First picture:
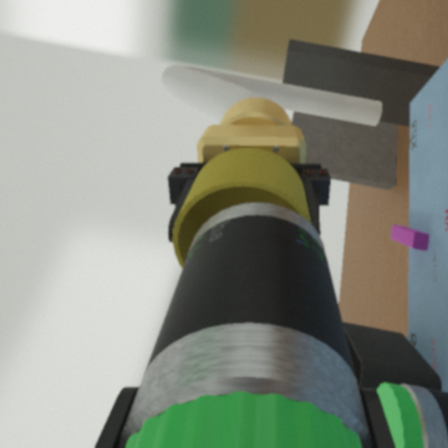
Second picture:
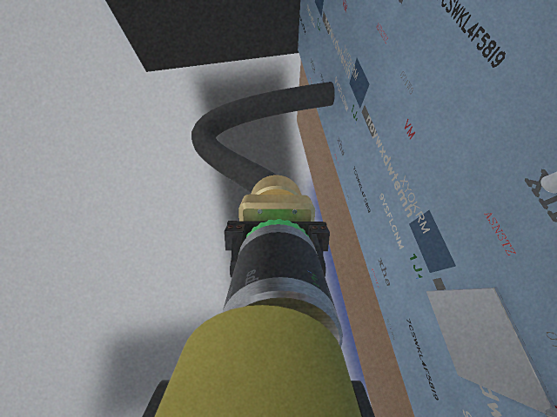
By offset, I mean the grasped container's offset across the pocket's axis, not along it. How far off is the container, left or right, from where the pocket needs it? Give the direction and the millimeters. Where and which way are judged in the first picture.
7.4 mm right
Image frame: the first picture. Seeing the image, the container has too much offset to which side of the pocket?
The right
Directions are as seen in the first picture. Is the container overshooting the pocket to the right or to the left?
right
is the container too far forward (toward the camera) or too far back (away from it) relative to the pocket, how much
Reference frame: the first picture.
too far forward, 1.2 mm
